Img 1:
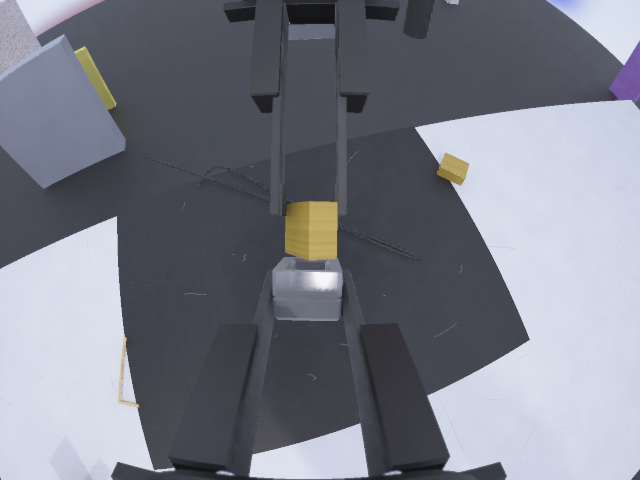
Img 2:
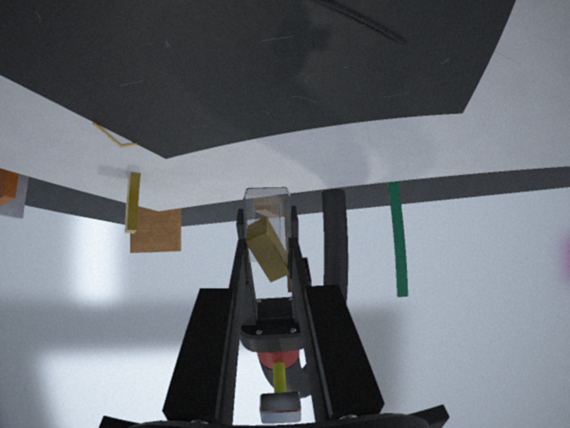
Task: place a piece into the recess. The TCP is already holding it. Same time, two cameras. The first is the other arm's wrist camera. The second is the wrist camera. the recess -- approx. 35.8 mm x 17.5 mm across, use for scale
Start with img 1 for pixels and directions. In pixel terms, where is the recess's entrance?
[309, 263]
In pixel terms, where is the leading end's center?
[309, 255]
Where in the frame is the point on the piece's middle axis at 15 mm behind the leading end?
[309, 226]
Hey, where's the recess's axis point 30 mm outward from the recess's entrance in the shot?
[309, 207]
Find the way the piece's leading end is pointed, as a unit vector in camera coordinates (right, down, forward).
[-0.01, 1.00, 0.09]
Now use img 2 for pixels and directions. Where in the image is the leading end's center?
[268, 239]
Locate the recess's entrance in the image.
[267, 230]
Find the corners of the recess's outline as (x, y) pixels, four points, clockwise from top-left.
[254, 206], [280, 205], [280, 252], [256, 253]
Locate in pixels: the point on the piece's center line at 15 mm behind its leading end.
[268, 249]
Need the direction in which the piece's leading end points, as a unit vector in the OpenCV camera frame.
[-0.04, -0.35, 0.94]
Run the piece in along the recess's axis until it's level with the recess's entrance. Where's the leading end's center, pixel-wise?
[268, 237]
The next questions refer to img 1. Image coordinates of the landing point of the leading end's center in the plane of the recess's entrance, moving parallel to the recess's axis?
[308, 265]
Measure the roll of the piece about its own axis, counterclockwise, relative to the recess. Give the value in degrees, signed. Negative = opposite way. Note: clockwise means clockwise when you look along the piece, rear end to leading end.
26
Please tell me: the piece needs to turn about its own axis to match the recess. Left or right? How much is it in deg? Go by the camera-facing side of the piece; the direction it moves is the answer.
26° left
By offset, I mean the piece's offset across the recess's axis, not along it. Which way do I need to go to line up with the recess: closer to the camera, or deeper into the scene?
Deeper into the scene.
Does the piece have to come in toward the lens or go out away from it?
out
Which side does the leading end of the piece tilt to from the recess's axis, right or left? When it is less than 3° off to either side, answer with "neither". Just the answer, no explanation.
neither
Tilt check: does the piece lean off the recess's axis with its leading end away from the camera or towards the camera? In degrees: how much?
0°
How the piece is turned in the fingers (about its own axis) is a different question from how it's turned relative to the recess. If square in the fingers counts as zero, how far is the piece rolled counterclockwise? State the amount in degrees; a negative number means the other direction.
26
